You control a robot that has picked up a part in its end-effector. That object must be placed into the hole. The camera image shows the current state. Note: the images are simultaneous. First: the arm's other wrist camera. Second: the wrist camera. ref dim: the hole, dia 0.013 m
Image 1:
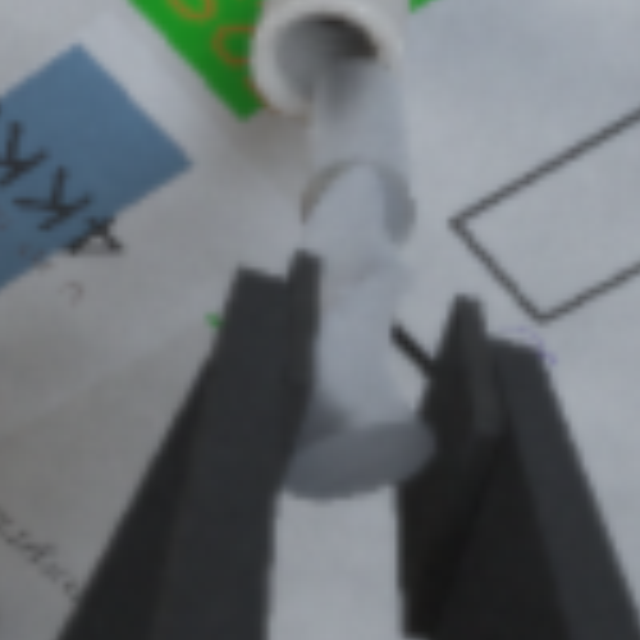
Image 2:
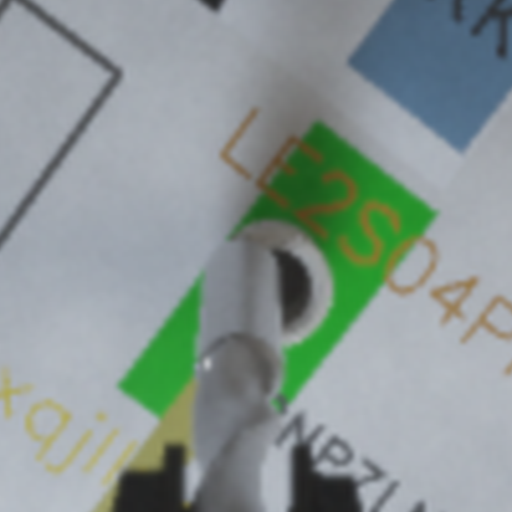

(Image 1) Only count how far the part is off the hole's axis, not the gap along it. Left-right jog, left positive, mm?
4.6 mm
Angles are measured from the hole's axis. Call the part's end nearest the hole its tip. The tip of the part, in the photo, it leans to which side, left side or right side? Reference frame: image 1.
left
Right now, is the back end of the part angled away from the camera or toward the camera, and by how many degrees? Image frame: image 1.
Toward the camera, 15 degrees
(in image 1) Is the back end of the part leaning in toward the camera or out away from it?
toward
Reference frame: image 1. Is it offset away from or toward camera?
Away
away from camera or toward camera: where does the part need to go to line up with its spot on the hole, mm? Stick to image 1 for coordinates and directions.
toward camera, 3.6 mm
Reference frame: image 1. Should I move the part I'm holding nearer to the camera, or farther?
I should move it nearer.
